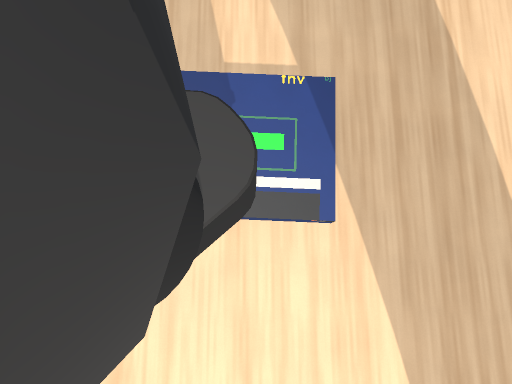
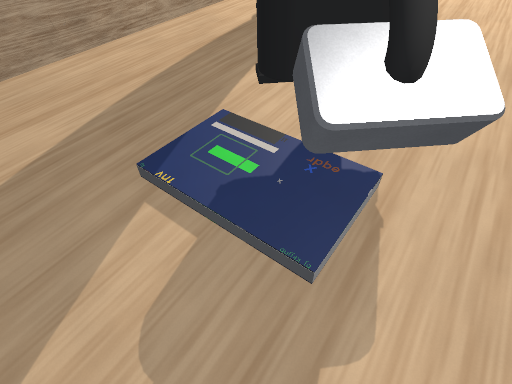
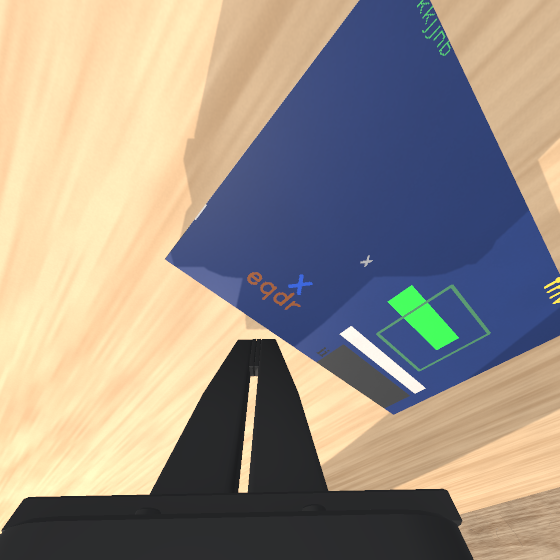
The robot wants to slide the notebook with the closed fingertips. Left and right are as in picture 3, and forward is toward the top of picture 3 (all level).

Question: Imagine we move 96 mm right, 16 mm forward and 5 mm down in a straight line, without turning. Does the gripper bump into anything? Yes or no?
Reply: Yes
